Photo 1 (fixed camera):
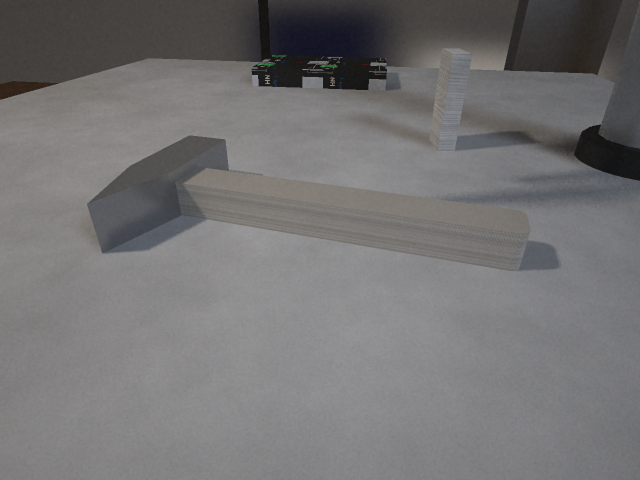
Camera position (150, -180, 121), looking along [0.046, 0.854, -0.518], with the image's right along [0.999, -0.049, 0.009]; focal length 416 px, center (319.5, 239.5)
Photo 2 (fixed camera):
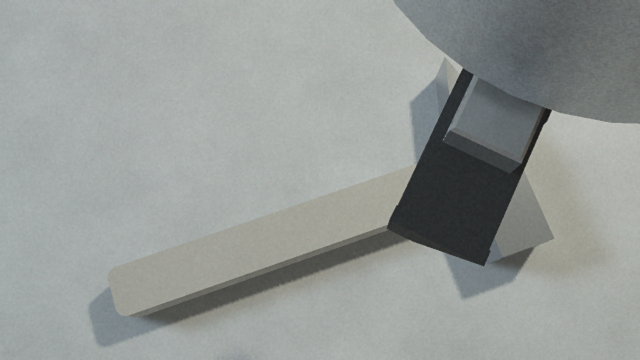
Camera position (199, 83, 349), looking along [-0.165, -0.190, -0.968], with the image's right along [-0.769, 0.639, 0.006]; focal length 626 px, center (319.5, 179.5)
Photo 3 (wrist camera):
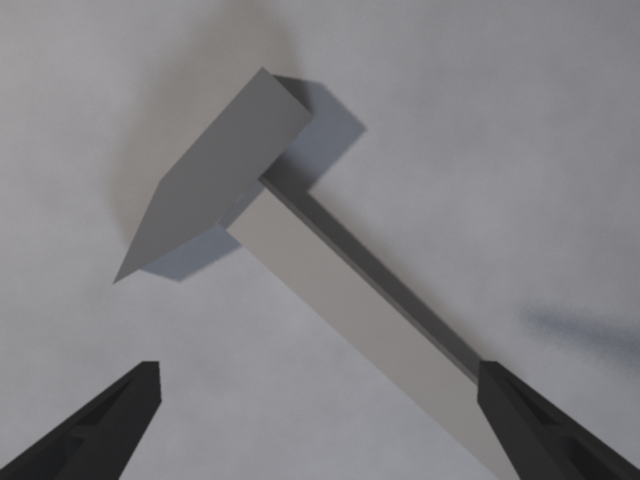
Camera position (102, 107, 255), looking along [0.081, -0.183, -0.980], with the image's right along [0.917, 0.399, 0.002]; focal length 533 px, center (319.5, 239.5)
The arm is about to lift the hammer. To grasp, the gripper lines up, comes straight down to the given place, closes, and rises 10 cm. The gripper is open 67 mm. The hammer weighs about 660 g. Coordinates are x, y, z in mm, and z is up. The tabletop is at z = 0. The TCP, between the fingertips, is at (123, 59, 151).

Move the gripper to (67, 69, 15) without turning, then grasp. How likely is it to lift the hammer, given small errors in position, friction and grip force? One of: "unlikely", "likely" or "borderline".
borderline

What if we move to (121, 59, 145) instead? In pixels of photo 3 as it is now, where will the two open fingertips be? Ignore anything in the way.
(158, 367) and (462, 367)

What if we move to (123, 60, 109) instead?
(203, 314) and (436, 313)

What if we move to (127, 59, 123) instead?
(204, 338) and (459, 337)
